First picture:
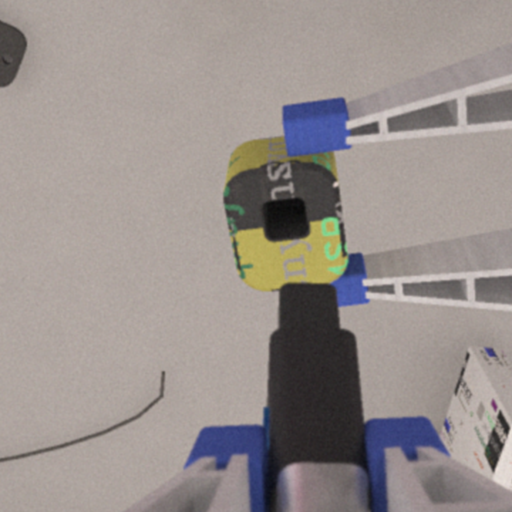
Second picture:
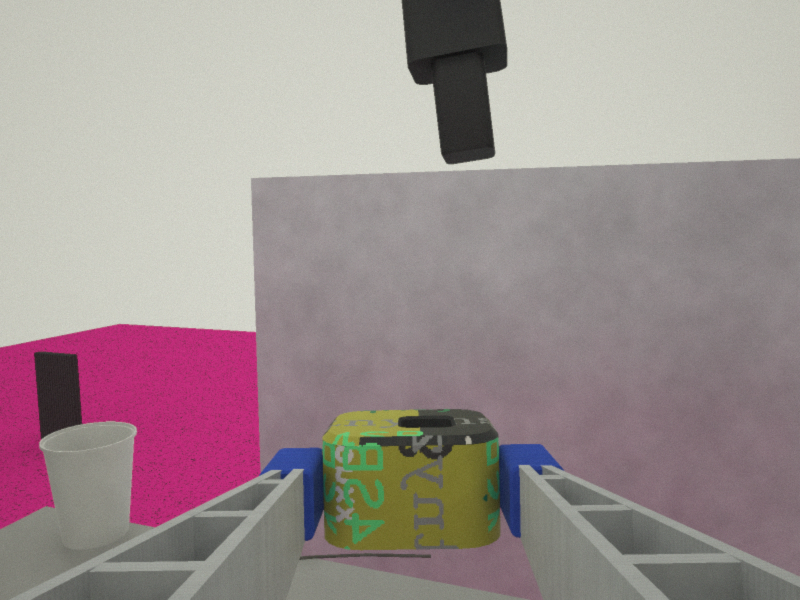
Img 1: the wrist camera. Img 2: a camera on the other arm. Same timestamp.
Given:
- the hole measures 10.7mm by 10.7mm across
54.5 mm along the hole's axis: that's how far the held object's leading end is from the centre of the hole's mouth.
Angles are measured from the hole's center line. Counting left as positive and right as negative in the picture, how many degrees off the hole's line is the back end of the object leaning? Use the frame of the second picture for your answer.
5°
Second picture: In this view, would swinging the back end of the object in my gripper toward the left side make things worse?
Yes
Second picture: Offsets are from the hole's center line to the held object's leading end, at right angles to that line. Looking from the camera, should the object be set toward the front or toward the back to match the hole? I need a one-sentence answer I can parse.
It should be set toward the back.
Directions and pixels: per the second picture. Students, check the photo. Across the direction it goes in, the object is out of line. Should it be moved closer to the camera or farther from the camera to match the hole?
Farther
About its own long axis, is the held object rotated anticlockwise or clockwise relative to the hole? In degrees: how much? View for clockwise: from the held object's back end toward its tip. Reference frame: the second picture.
10 degrees clockwise
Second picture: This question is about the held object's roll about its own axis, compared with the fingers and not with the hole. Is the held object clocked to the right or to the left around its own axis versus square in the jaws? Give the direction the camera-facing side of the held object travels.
left
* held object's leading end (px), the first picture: [306, 304]
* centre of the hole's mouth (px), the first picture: [285, 219]
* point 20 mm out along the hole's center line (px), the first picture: [285, 259]
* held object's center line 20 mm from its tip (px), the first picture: [310, 380]
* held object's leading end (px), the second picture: [469, 156]
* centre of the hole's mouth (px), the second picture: [426, 421]
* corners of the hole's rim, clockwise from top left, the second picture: [401, 416], [449, 415], [453, 426], [400, 427]
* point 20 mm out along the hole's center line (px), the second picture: [424, 326]
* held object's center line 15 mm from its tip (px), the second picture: [460, 82]
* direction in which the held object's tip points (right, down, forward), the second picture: [0.12, 0.99, 0.00]
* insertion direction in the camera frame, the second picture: [0.02, 1.00, 0.00]
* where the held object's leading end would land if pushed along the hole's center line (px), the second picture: [474, 426]
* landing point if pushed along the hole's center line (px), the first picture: [302, 182]
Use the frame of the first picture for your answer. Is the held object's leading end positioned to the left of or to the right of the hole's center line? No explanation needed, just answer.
right
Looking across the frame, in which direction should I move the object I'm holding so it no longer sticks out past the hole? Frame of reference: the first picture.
To the left.
